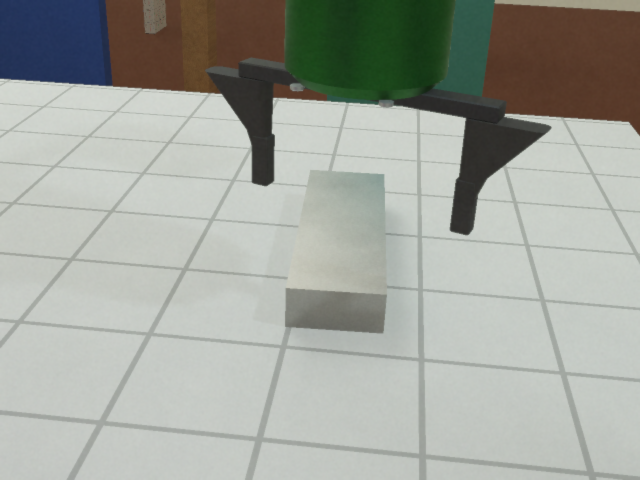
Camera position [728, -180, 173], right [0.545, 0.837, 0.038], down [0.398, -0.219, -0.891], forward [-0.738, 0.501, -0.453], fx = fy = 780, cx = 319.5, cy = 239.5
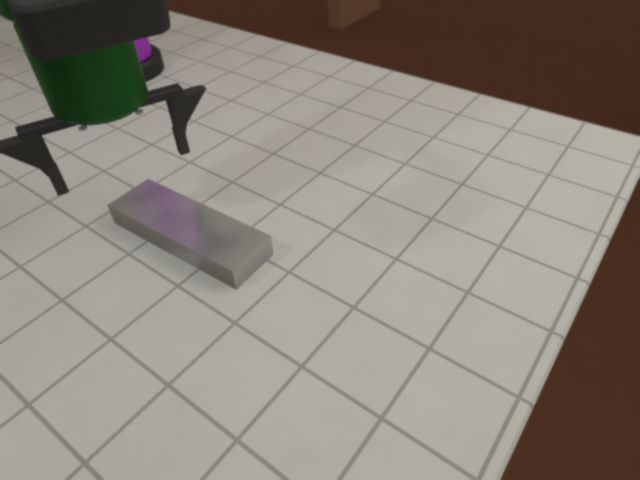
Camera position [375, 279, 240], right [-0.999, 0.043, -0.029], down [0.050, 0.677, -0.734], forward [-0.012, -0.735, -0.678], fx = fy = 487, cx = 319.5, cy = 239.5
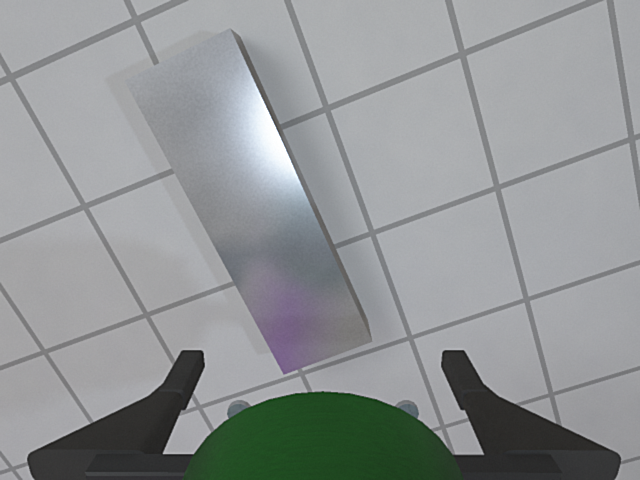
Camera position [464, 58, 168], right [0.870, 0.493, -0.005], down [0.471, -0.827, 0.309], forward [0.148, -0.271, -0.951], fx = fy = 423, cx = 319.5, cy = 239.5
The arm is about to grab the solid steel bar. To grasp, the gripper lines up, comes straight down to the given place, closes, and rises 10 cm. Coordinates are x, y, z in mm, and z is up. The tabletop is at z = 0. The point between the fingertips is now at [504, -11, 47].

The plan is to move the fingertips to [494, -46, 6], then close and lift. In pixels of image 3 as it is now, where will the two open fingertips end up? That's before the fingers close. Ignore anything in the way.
[176, 354] and [352, 354]

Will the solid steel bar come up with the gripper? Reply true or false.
false

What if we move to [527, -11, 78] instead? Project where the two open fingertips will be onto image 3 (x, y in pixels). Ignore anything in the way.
[251, 462] and [543, 462]

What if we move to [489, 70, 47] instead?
[278, 112] and [564, 111]

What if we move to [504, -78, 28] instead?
[150, 451] and [337, 451]

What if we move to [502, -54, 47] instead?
[148, 444] and [367, 444]

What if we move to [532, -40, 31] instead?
[249, 418] and [446, 418]

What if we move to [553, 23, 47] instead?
[384, 342] and [625, 342]
